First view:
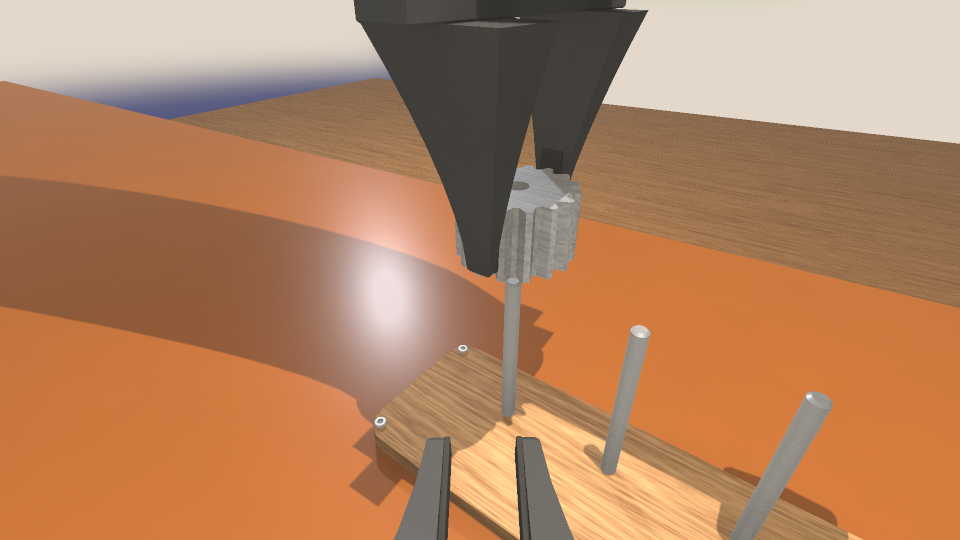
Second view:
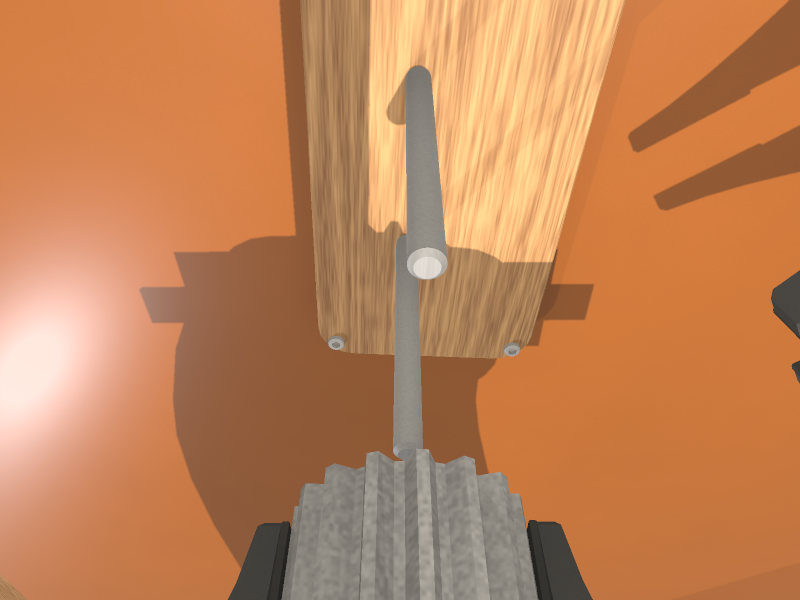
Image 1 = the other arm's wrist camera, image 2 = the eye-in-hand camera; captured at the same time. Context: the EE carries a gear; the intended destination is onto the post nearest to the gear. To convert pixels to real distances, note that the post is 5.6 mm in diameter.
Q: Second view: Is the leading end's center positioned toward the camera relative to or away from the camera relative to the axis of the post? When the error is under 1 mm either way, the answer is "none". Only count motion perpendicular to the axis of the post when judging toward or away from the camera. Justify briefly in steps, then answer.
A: The second view: leading end at [408, 514], post at [408, 454]
The first view: leading end at [514, 250], post at [513, 280]
Let g be the gap along the axis, d the offset away from the second view's camera, and s the offset to the right in the second view
s ≈ 0.0 mm
In the second view it looks 9.9 mm out along the axis: 0.83 g + 0.56 d = 9.9
In the first view it looks 0.1 mm across the axis (right is positive): -0.88 d - 0.47 s = 0.1
Solving: g = 12.0 mm, d = -0.1 mm
Answer: none
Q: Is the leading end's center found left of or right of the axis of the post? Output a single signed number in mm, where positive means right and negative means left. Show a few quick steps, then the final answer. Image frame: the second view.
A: Leading end at [408, 514], post at [408, 454]
Gap along the axis ≈ 11.9 mm
Pushed straight on, it lands at [408, 454]
Its miss has a component of 0.0 px right
Scale that way ≈ 5.38 px/mm
Offset = 0.0 / 5.38 = 0.0 mm
Answer: 0.0
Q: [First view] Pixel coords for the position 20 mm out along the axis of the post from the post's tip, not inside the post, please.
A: [515, 228]
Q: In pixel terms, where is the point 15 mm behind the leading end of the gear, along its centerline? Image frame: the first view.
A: [516, 209]
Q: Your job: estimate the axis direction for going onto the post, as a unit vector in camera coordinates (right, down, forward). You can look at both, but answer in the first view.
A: [0.01, 0.85, 0.53]
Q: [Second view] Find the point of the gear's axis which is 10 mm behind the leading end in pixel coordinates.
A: [409, 573]
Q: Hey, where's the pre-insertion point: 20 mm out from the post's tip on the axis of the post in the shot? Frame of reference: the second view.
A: [408, 561]
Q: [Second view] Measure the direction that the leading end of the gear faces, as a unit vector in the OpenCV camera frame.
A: [-0.01, -0.66, 0.75]
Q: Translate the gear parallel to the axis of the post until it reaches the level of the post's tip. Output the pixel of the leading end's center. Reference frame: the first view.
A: [513, 280]
